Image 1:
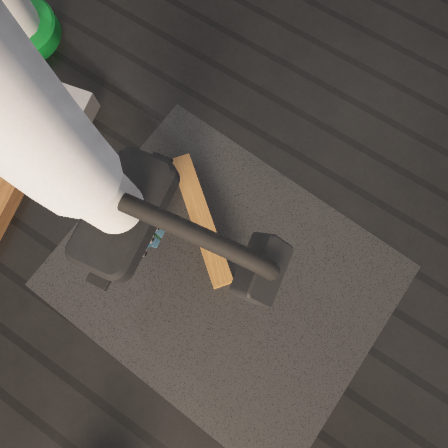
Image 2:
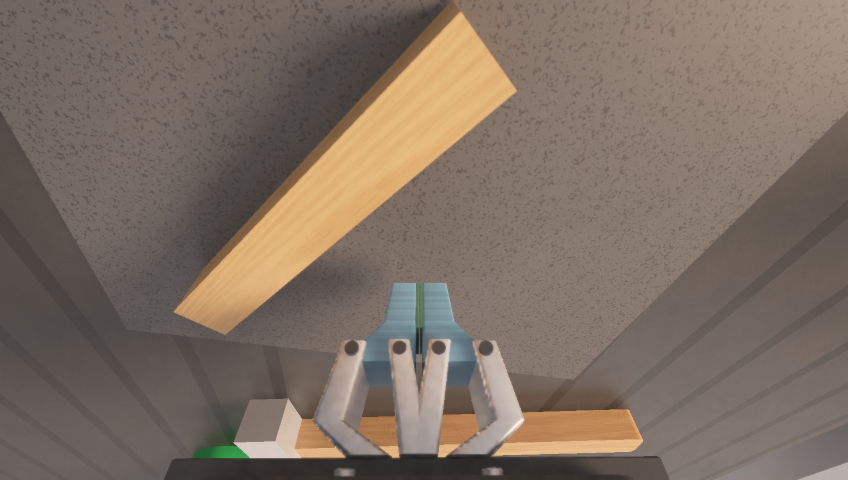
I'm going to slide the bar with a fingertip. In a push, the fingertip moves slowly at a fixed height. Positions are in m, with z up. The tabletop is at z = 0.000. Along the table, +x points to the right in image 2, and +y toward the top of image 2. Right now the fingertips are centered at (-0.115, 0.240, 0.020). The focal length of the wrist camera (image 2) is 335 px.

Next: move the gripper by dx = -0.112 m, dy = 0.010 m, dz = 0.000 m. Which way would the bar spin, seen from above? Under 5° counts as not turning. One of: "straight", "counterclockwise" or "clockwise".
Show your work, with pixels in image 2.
The push goes from (419, 299) to (123, 283).
In image 2, it goes mostly left.
The center of mass is at (312, 206). Projected to the push's height, it's at (306, 220).
The push's line passes below the center of mass.
Pushing left, below the center of mass, turns it clockwise.
Answer: clockwise

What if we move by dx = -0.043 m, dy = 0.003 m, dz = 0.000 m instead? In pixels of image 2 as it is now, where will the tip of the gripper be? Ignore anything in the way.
(310, 293)

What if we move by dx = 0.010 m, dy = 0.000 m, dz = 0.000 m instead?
(445, 298)
